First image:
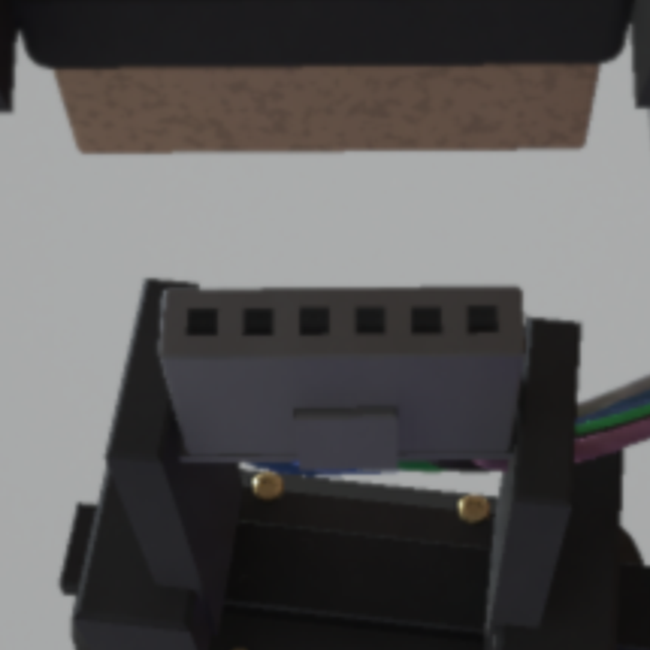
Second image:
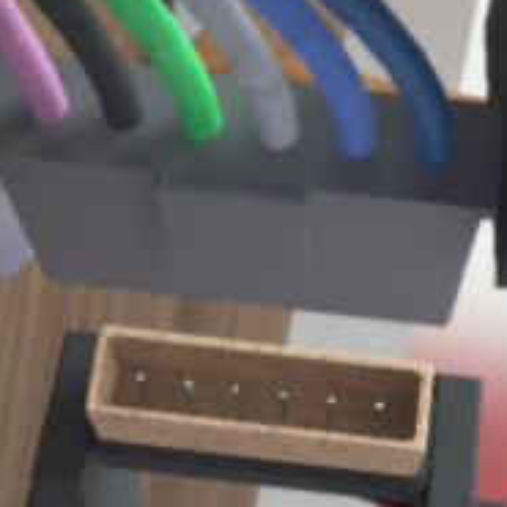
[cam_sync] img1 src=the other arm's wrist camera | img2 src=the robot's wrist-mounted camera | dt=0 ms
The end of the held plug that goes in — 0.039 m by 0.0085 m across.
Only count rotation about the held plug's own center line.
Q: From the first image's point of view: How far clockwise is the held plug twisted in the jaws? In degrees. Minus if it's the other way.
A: -7

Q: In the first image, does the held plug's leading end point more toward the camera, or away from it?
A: Toward

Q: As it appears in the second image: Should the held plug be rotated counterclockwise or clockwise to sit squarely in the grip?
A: Counterclockwise
